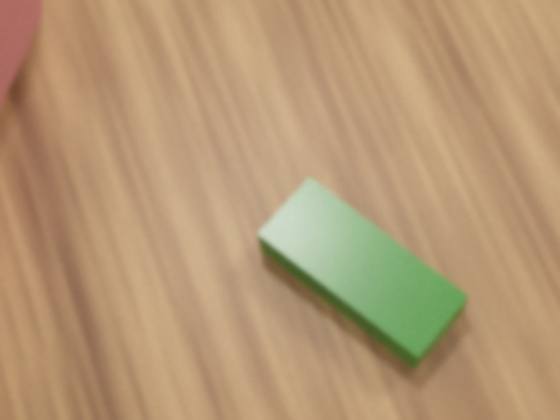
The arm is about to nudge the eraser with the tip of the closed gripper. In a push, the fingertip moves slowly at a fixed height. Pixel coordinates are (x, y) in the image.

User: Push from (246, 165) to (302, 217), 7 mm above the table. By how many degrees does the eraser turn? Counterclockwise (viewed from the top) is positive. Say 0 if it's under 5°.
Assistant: 0
